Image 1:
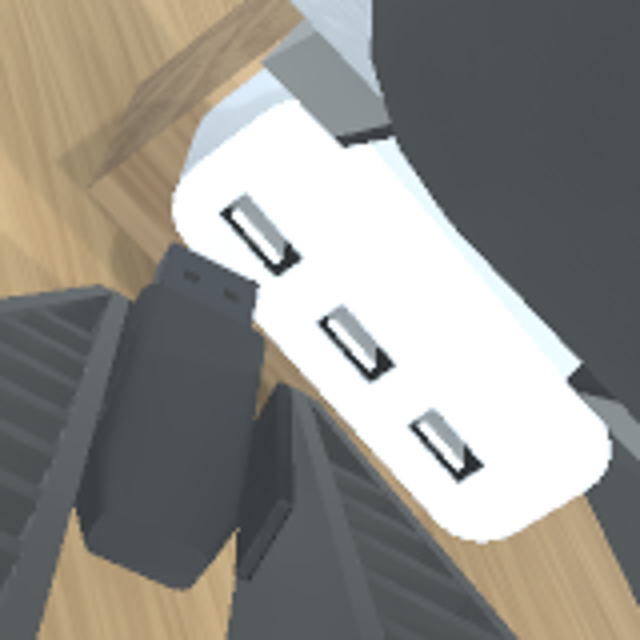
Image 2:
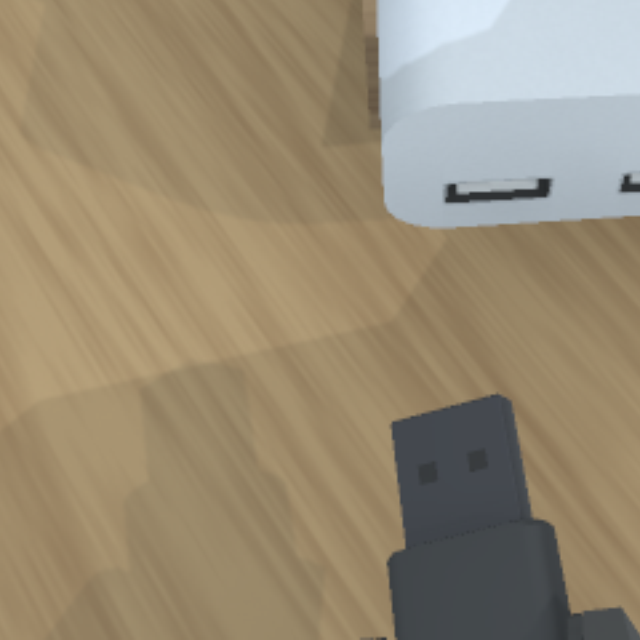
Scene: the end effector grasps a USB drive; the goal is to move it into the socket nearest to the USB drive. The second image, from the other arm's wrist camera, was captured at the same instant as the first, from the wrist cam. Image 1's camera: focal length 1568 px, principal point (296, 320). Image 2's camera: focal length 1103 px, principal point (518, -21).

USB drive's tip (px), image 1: (208, 274)
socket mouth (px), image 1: (261, 235)
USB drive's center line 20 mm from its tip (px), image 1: (186, 371)
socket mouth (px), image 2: (498, 190)
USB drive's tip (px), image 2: (451, 410)
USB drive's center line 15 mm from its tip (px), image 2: (475, 571)
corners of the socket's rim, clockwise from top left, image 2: (446, 184), (551, 177), (547, 197), (445, 203)
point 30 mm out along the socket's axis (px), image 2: (525, 456)
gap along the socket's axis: 25.0 mm
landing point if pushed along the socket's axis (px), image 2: (436, 192)
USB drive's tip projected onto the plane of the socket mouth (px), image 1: (229, 195)

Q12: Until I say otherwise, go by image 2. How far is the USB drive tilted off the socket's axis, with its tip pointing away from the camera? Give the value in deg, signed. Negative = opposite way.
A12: -5

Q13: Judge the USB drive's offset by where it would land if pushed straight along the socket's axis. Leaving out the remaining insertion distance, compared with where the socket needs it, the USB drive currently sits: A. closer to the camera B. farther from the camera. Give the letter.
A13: A

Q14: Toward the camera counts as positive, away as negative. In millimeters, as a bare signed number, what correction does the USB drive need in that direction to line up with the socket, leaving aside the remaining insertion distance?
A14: -1.0

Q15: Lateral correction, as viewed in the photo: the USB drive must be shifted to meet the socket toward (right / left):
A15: Right

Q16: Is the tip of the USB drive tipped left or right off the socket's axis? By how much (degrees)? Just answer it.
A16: 5° left

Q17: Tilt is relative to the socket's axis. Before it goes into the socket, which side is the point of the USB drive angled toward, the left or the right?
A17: It's angled toward the left.

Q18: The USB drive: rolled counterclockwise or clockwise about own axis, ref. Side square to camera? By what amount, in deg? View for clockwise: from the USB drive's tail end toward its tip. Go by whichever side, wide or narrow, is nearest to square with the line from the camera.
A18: 18° counterclockwise

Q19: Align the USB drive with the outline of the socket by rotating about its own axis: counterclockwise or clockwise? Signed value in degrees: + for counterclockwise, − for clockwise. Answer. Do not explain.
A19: -22

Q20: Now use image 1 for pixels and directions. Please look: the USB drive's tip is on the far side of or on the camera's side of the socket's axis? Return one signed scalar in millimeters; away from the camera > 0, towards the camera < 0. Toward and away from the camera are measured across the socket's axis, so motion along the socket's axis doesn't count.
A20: -4.8

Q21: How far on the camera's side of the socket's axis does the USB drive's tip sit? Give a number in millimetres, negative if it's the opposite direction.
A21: 4.8
